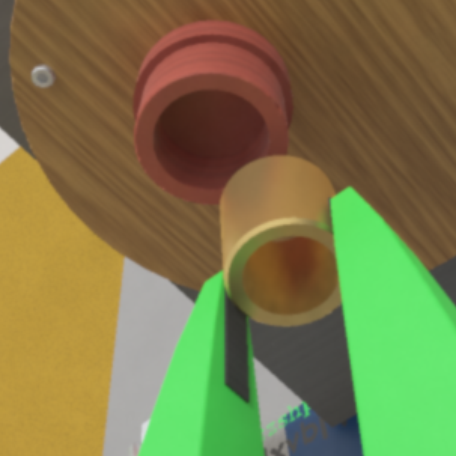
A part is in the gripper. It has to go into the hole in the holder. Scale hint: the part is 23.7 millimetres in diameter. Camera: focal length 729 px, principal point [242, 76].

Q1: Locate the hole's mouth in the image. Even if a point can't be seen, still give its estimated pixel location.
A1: [211, 141]
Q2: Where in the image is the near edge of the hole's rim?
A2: [208, 89]
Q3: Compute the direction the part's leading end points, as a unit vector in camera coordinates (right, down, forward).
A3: [-0.06, -0.39, 0.92]
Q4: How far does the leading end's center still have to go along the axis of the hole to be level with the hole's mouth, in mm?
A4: 7 mm
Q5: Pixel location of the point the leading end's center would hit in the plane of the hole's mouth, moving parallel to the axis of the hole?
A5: [276, 185]
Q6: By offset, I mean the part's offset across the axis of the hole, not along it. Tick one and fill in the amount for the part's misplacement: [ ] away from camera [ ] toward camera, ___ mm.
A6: Away from camera, 11 mm
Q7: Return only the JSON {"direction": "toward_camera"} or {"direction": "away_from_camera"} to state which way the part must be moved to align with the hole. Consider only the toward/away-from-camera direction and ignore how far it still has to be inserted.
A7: {"direction": "toward_camera"}
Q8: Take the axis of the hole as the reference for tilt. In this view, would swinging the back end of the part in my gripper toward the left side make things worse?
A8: No
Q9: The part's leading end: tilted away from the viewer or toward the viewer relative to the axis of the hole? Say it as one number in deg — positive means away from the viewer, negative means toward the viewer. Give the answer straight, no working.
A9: 2
